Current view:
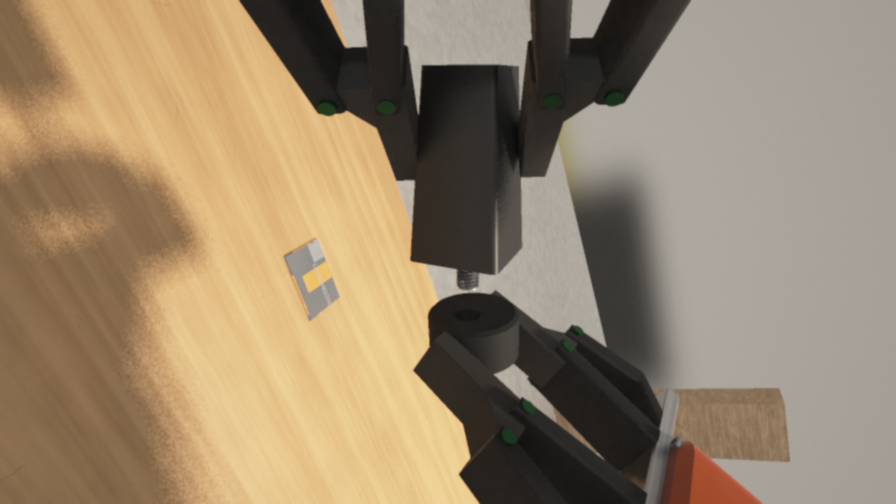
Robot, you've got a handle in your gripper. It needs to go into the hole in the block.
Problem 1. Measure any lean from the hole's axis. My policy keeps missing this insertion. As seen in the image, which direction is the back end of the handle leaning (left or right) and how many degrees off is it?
Right, 2 degrees
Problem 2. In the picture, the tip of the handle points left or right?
left
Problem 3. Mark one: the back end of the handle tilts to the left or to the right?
right
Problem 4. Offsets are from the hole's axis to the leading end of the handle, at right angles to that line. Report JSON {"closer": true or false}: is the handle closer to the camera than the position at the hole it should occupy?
{"closer": false}
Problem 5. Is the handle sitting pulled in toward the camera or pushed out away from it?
Pushed out away from the camera, 3.0 mm.
